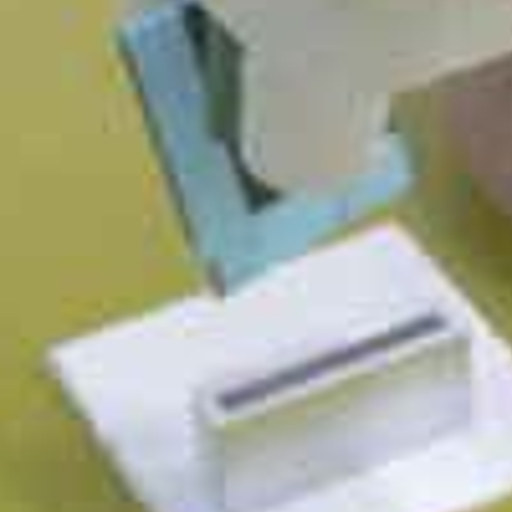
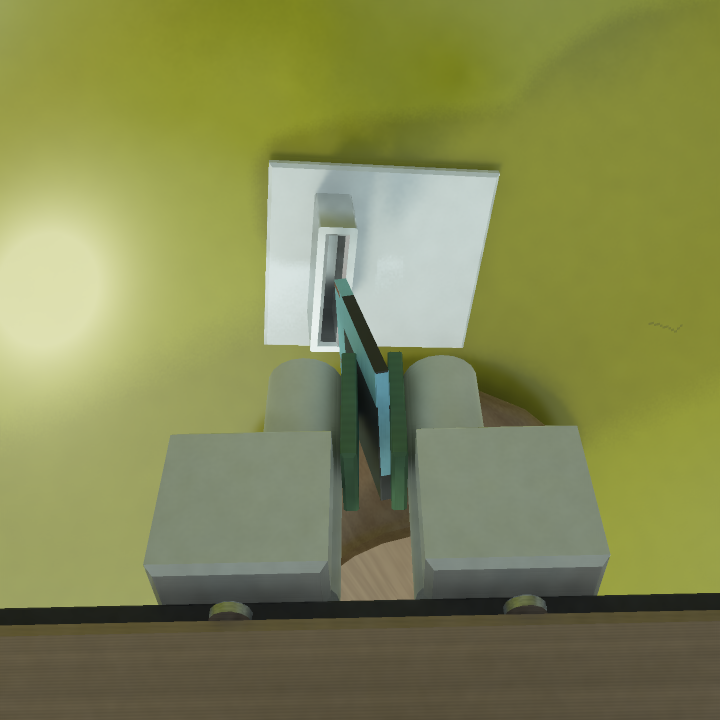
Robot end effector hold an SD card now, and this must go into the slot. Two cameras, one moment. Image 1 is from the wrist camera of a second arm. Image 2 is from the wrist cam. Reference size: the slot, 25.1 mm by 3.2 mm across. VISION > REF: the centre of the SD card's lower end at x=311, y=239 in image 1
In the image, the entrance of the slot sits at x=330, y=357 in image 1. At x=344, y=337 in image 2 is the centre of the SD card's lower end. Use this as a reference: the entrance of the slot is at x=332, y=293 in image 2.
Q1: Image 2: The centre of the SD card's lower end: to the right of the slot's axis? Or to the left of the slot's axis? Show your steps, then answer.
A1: Leading end at x=344, y=337, slot at x=332, y=293
Gap along the axis ≈ 15.0 mm
Pushed straight in, it lands at x=337, y=292
Its miss has a component of 5.1 px right
Scale that way ≈ 5.07 px/mm
Offset = 5.1 / 5.07 = 1.0 mm
Final answer: right
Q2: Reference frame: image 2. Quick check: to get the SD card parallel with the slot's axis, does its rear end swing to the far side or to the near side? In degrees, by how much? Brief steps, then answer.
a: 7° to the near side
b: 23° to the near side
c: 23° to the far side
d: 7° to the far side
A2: Leading end at x=344, y=337
30 mm back along its center line: x=381, y=431
If it were straight, that would be at x=359, y=453
The difference has a component of 16.7 px to the near side
At about 4.67 px/mm, that's 16.7 / 4.67 = 3.6 mm
Its rear end leans asin(3.6 / 30) = 7° that way, so its leading end points to the far side
Final answer: d
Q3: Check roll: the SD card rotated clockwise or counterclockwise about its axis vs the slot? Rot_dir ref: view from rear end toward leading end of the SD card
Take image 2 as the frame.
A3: counterclockwise
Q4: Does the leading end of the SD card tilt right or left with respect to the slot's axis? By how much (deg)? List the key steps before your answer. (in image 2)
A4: Leading end at x=344, y=337
30 mm back along its center line: x=381, y=431
If it were straight, that would be at x=359, y=453
The difference has a component of 24.7 px right
At about 6.51 px/mm, that's 24.7 / 6.51 = 3.8 mm
Its rear end leans asin(3.8 / 30) = 7° that way, so its leading end points left
Final answer: left, 7°
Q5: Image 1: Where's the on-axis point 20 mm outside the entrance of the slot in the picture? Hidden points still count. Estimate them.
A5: x=313, y=204
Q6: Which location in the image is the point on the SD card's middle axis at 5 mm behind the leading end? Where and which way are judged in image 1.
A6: x=298, y=200
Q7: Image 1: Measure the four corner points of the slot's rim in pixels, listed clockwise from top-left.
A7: x=213, y=391, x=429, y=307, x=443, y=323, x=226, y=408
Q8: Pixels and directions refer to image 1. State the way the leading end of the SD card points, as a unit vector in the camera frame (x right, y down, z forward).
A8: [0.22, 0.79, 0.57]
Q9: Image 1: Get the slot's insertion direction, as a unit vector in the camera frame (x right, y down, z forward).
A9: [0.05, 0.80, 0.60]
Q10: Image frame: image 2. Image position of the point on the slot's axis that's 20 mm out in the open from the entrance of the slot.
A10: x=340, y=355
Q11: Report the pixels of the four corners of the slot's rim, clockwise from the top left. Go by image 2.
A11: x=329, y=237, x=346, y=237, x=336, y=344, x=320, y=343
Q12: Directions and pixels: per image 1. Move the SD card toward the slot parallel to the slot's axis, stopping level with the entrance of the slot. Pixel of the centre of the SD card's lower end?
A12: x=323, y=352
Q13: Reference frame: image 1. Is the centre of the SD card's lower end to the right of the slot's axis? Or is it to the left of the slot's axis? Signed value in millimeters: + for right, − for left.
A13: -0.6
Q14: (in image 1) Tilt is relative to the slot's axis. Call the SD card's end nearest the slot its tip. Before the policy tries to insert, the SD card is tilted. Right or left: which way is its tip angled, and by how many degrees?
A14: Right, 10 degrees
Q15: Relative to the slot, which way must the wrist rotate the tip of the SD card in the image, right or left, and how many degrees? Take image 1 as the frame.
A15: Left, 10 degrees
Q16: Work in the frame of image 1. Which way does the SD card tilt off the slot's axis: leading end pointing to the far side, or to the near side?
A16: near side
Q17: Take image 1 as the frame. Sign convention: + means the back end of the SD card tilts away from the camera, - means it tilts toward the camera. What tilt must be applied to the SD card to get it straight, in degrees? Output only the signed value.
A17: -2
